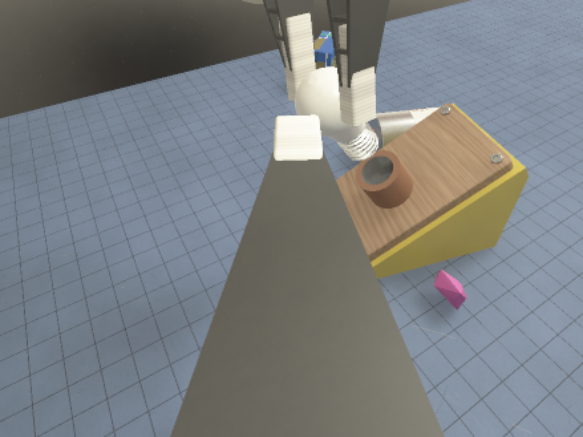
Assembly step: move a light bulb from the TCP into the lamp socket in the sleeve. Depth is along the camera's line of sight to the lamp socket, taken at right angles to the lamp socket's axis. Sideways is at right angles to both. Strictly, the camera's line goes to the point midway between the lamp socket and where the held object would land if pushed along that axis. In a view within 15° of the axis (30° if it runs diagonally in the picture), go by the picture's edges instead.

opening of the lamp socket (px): [377, 170]
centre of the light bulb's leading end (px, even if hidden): [363, 146]
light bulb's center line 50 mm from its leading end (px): [313, 80]
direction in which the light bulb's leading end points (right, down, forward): [0.51, 0.54, 0.67]
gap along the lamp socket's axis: 22.3 mm
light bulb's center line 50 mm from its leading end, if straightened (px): [311, 78]
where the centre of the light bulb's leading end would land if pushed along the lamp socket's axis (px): [381, 170]

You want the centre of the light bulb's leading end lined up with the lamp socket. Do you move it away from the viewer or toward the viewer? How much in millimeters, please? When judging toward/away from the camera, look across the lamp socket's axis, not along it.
away, 2.0 mm

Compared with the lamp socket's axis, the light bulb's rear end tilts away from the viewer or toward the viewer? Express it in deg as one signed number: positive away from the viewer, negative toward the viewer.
-2

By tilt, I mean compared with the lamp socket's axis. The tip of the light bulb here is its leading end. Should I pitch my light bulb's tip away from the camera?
No.

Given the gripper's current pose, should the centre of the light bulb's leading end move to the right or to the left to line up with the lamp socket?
left

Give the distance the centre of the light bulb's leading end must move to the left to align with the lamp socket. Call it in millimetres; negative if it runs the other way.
1.4
